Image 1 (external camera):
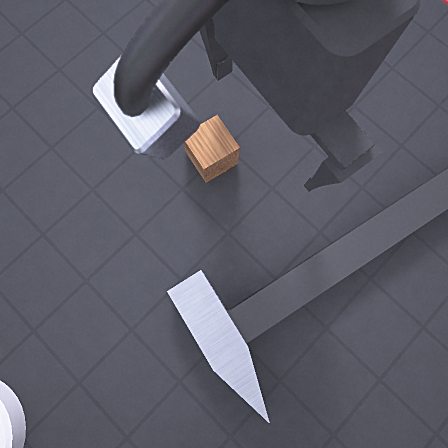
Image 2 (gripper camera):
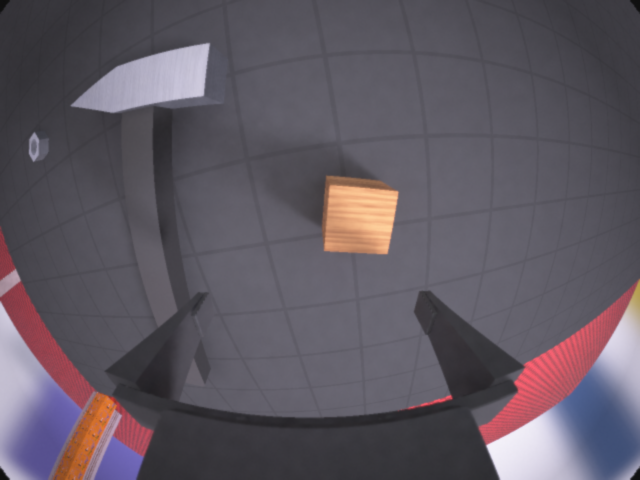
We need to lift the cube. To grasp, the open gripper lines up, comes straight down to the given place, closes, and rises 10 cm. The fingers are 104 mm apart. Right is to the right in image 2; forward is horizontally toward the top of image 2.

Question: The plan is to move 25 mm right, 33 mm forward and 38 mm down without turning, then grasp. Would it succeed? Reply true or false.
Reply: true

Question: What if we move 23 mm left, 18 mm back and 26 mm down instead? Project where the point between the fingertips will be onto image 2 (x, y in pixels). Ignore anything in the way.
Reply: (277, 303)
